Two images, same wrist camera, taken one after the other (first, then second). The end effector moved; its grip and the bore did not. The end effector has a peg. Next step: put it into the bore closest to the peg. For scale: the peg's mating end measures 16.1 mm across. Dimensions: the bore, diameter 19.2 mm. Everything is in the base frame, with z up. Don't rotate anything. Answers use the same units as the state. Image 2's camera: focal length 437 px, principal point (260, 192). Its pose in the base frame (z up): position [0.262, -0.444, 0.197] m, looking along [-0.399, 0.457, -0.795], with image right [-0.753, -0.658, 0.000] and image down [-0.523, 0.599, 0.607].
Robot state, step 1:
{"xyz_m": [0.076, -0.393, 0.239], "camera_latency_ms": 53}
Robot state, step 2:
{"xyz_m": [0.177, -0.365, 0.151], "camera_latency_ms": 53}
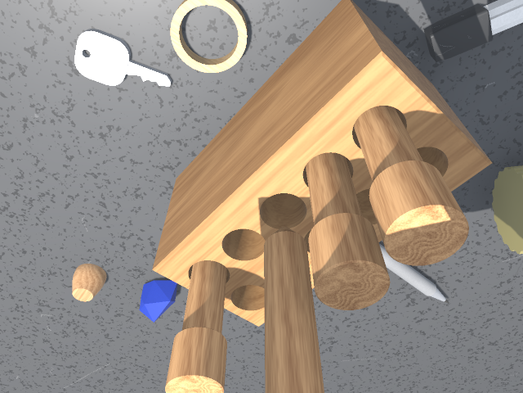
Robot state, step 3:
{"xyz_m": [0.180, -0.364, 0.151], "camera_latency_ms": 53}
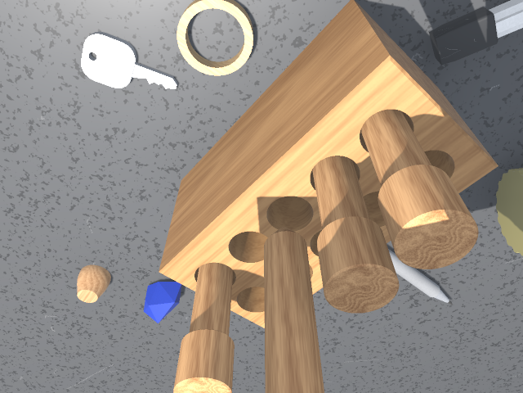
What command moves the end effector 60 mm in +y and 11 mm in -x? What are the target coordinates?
[0.169, -0.304, 0.151]
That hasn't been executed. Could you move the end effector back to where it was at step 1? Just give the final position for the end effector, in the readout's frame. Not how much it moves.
[0.076, -0.393, 0.239]
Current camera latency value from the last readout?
53 ms
